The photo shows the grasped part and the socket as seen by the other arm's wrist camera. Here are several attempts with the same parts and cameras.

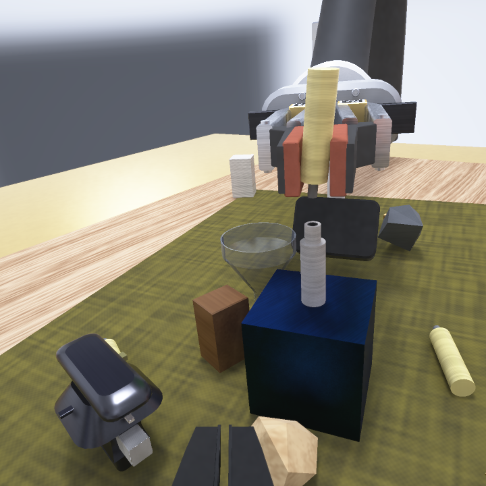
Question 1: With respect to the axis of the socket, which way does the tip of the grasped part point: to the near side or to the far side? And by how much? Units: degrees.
far side, 4°
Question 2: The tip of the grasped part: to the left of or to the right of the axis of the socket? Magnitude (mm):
left, 0.1 mm
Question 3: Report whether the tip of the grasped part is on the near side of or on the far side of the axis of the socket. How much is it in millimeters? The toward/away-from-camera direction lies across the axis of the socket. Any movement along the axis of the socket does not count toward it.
near side, 2.9 mm
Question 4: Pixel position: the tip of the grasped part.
[312, 196]

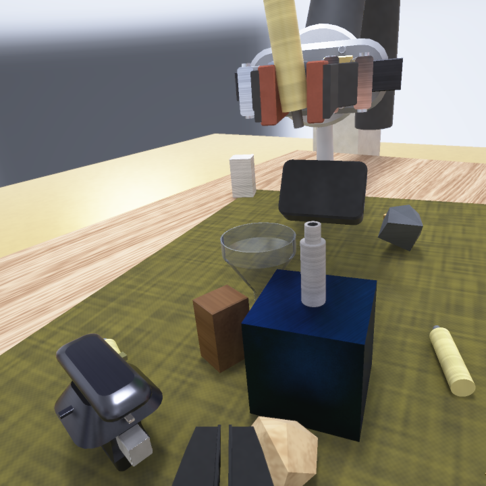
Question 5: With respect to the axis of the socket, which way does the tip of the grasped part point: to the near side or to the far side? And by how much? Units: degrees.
near side, 1°
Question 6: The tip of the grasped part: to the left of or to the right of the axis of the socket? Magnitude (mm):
left, 4.9 mm
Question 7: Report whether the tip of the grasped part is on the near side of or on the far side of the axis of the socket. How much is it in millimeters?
far side, 4.2 mm
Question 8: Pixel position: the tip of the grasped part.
[299, 127]

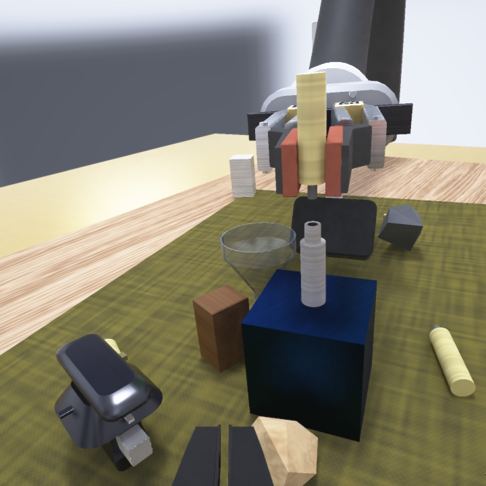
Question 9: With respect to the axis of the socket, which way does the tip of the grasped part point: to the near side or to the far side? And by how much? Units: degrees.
0°
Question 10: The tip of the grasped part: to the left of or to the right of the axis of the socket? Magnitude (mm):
0.0 mm
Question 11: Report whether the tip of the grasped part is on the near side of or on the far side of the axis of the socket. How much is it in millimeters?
0.0 mm
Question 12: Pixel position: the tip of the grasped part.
[312, 198]

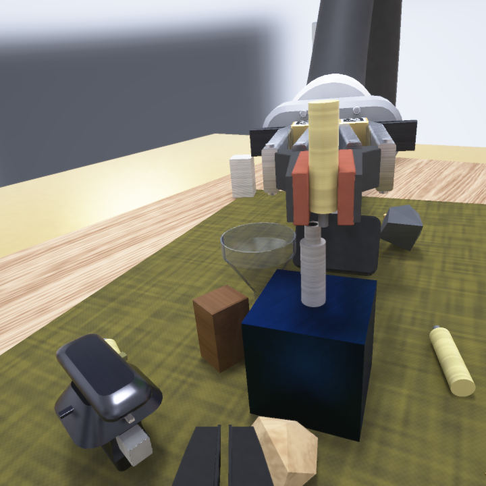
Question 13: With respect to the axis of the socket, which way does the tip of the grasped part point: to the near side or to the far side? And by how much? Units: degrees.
0°
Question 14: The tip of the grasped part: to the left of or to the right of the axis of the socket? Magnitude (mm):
right, 4.4 mm
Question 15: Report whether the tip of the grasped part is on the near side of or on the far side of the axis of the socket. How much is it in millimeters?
near side, 7.4 mm
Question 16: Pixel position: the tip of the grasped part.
[323, 225]

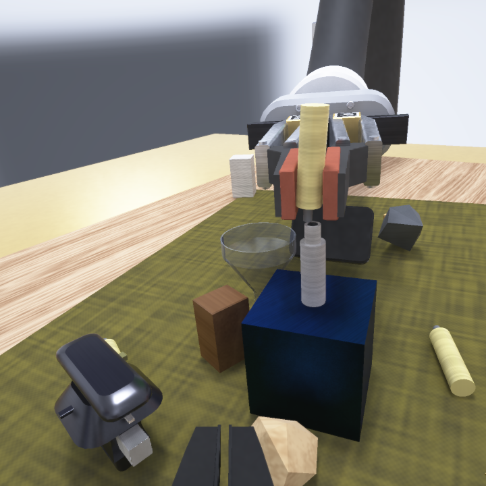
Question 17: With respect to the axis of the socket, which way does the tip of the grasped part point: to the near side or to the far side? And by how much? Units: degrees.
0°
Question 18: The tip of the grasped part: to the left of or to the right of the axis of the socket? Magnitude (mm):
left, 2.2 mm
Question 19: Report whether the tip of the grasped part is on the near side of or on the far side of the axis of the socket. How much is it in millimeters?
far side, 3.6 mm
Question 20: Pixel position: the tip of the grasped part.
[307, 220]

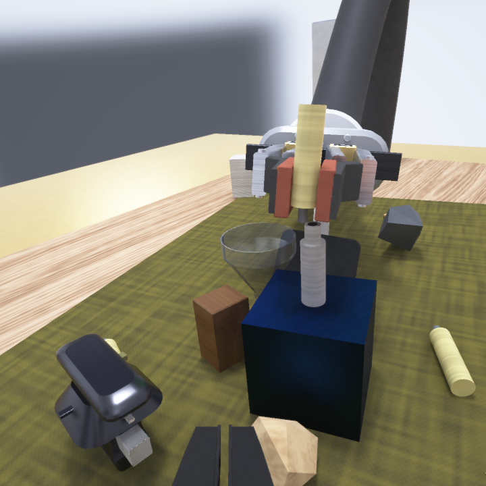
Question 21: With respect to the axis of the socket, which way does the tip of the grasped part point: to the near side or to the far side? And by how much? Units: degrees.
near side, 7°
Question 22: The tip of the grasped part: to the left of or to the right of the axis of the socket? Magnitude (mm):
left, 4.6 mm
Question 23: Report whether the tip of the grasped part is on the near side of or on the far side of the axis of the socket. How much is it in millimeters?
far side, 2.1 mm
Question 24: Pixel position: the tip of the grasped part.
[301, 221]

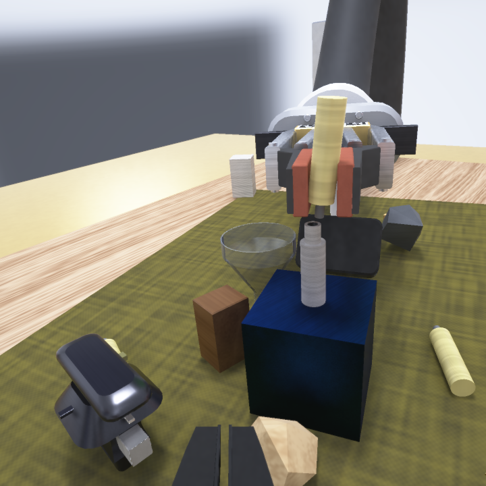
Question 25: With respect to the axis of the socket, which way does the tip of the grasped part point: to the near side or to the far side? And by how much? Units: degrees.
far side, 1°
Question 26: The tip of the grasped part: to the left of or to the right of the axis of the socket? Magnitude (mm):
right, 2.7 mm
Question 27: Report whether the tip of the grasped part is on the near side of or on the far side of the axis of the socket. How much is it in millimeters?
far side, 0.6 mm
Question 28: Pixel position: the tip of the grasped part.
[319, 216]

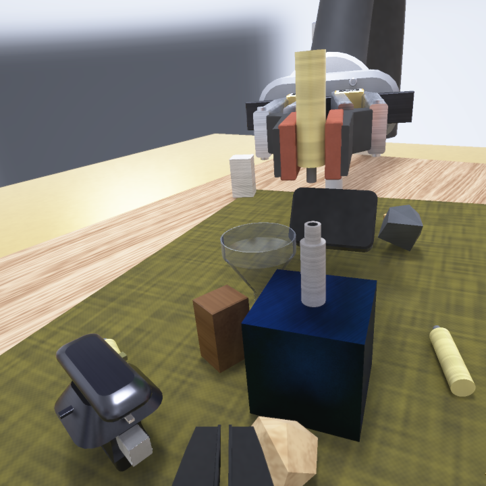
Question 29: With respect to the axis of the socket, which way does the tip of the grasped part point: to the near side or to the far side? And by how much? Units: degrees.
0°
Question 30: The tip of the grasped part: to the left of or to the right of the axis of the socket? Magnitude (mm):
left, 0.3 mm
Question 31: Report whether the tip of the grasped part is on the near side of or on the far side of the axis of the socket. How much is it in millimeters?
near side, 1.9 mm
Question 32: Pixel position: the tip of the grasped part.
[311, 181]
